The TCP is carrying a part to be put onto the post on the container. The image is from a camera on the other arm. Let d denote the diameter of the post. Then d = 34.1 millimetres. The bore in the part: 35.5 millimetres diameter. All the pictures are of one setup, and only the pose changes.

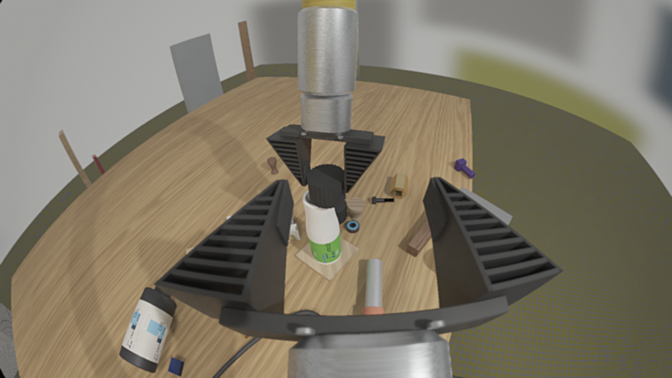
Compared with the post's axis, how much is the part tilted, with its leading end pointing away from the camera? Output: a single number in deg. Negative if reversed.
1
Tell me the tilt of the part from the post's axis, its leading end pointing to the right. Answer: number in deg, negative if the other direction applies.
-2
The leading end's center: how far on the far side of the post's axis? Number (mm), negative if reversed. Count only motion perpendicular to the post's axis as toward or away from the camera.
-4.5
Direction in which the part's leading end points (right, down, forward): [0.02, 0.75, 0.66]

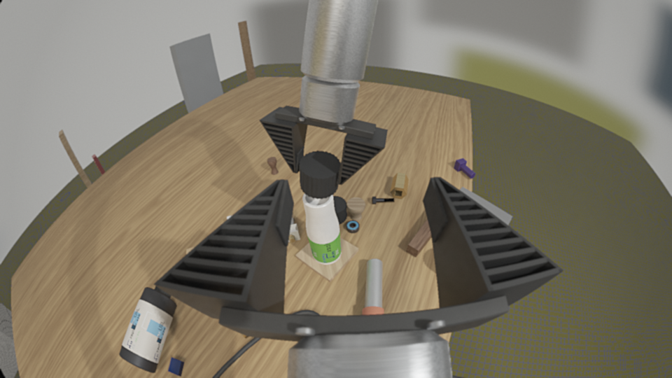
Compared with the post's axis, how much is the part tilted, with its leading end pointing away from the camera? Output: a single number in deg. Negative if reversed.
8
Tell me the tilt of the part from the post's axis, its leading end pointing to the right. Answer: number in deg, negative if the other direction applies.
-7
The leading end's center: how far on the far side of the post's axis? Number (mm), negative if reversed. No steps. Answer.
-5.3
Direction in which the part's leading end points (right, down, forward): [-0.10, 0.68, 0.73]

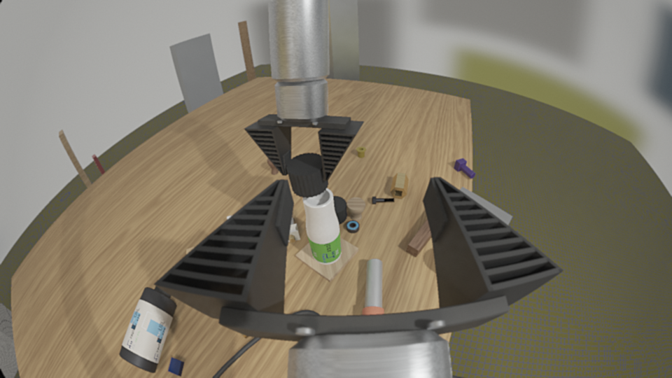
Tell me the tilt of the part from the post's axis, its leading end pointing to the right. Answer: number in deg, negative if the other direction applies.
1
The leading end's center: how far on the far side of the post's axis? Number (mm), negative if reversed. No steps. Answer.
2.2
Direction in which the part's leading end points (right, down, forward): [0.07, 0.76, 0.65]

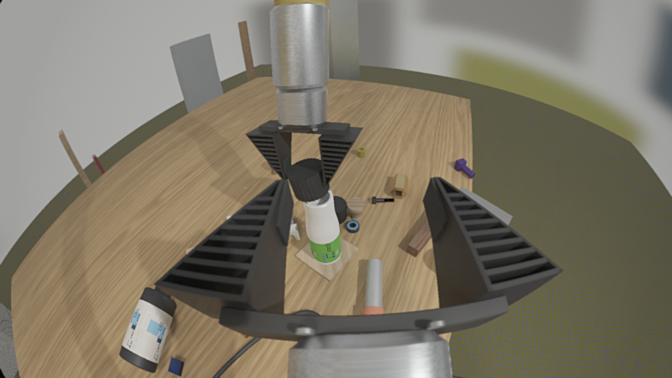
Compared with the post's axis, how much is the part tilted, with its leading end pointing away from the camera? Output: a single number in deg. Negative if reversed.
-4
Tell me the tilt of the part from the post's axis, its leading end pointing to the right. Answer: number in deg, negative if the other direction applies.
8
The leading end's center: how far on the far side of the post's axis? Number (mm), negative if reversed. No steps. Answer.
2.2
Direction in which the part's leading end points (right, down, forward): [0.19, 0.77, 0.61]
